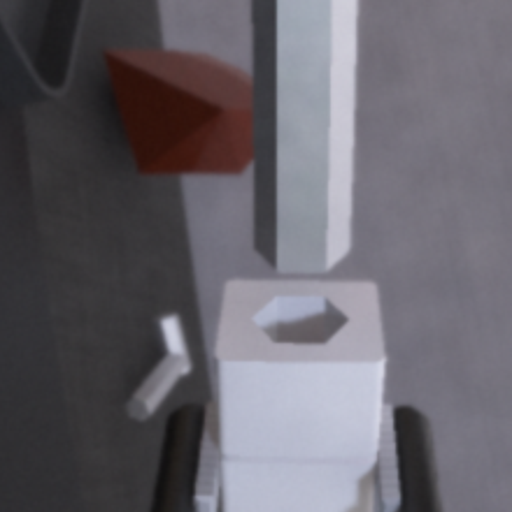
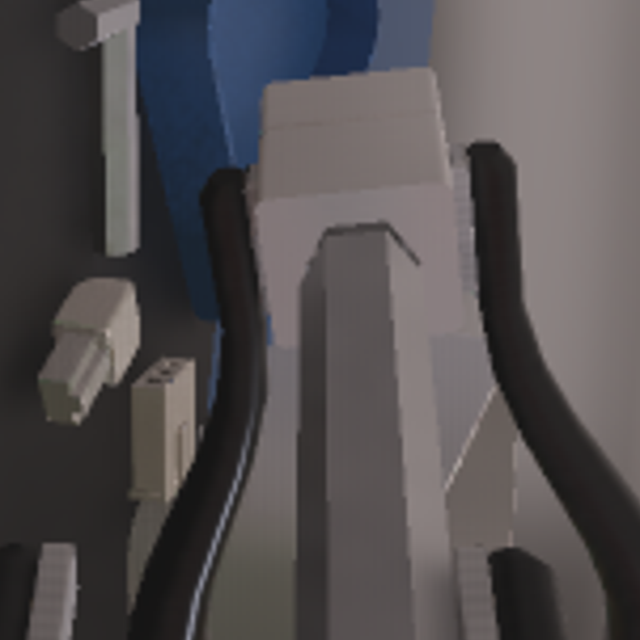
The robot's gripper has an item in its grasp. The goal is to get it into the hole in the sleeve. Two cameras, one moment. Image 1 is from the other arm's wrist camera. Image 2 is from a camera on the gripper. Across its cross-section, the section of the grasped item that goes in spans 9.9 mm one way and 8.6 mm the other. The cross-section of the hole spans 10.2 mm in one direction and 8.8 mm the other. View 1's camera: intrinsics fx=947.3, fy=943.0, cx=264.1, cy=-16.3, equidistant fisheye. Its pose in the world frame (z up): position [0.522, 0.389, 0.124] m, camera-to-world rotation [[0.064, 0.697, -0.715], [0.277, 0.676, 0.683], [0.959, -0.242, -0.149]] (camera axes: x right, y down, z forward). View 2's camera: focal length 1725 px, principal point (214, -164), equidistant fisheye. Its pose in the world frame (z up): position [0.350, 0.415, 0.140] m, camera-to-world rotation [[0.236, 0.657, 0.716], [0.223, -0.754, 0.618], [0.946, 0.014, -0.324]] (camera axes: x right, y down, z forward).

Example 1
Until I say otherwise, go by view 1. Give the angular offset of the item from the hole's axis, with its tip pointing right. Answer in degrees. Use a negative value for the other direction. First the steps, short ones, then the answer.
Tip at (301, 255)
20 mm back along its center line: (303, 75)
If it were straight, that would be at (303, 75)
The difference has a component of 0.1 px left
At about 10.42 px/mm, that's 0.1 / 10.42 = 0.0 mm
Its back end leans asin(0.0 / 20) = 0° that way
Final answer: 0
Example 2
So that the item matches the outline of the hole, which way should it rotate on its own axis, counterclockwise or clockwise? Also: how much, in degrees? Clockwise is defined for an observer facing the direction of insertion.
0 degrees
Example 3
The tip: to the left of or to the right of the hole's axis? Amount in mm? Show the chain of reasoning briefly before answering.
Tip at (301, 255), hole at (300, 319)
Gap along the axis ≈ 6.0 mm
Pushed straight in, it lands at (301, 302)
Its miss has a component of 0.2 px right
Scale that way ≈ 9.52 px/mm
Offset = 0.2 / 9.52 = 0.0 mm
Final answer: 0.0 mm
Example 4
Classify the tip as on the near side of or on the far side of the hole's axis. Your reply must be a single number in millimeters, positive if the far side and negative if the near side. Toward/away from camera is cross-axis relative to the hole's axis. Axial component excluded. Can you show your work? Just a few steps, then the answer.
View 1: tip at (301, 255), hole at (300, 319)
View 2: tip at (360, 274), hole at (361, 268)
Let g be the gap along the axis, d the offset away from view 1's camera, and s the offset to the right in view 1
s ≈ 0.0 mm
In view 1 it looks 6.8 mm out along the axis: 0.82 g + 0.57 d = 6.8
In view 2 it looks 0.5 mm out along the axis: 0.53 g - 0.85 d - 0.04 s = 0.5
Solving: g = 6.1 mm, d = 3.2 mm
Final answer: 3.2
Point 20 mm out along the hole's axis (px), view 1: (302, 146)
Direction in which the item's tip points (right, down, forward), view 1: [0.00, 0.97, 0.25]
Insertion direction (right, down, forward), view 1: [0.00, 0.97, 0.24]
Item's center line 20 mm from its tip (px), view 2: (366, 419)
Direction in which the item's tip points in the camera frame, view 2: [0.05, -0.30, 0.95]
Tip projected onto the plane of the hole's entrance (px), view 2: (358, 237)
